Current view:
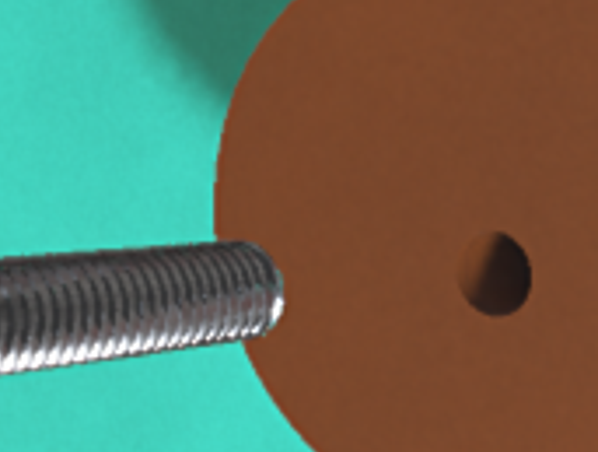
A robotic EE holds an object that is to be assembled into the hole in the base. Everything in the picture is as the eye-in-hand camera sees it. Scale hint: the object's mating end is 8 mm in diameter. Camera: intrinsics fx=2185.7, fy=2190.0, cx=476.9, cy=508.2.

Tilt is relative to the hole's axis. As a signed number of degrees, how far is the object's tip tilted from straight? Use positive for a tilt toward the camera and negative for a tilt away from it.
-3°
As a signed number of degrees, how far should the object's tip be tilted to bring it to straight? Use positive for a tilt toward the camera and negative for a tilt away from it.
+3°
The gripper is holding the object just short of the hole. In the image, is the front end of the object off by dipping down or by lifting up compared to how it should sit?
down
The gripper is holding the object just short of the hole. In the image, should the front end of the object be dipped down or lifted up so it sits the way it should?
up
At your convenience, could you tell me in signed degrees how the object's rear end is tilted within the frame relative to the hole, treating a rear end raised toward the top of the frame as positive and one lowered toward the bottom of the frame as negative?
+6°
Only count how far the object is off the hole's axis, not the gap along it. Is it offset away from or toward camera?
Toward
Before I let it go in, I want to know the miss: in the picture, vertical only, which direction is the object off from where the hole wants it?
Up
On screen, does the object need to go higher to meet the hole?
No
